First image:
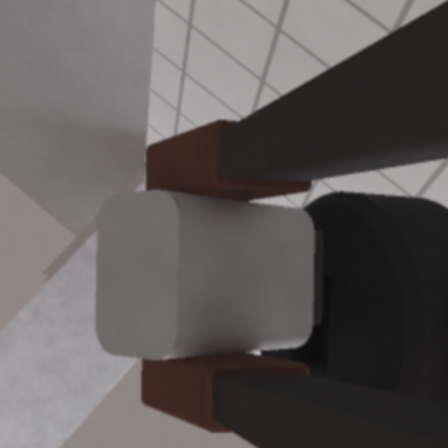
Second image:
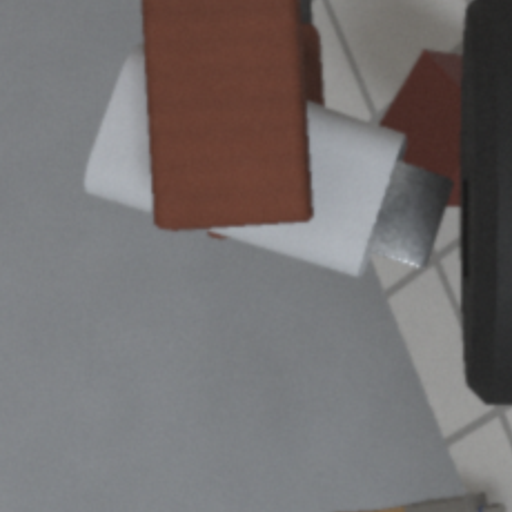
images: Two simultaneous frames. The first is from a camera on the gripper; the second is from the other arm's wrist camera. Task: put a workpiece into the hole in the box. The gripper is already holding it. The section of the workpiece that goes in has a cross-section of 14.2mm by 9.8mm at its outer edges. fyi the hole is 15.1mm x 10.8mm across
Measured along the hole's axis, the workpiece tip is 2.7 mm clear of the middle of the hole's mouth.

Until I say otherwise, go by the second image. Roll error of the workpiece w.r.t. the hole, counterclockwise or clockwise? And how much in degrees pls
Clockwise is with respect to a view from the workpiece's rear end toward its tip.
4° counterclockwise
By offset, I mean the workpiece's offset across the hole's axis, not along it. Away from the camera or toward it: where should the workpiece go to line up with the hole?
Toward it
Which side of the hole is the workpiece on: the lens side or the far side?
the far side
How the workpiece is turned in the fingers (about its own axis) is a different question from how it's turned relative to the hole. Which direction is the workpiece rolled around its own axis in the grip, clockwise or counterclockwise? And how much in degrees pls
0°
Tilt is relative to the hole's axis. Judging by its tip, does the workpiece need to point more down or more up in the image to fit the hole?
up
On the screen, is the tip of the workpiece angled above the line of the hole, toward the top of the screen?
No
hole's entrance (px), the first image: [310, 320]
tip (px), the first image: [298, 277]
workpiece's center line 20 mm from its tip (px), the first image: [211, 275]
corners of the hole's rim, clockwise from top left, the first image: [294, 270], [332, 275], [327, 373], [289, 362]
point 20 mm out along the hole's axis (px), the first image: [198, 320]
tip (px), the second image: [438, 227]
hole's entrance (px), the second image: [465, 229]
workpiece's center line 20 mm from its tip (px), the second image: [261, 168]
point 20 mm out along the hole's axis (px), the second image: [269, 230]
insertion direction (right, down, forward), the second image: [0.99, 0.00, 0.12]
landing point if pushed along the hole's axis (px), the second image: [463, 226]
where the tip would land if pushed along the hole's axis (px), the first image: [313, 278]
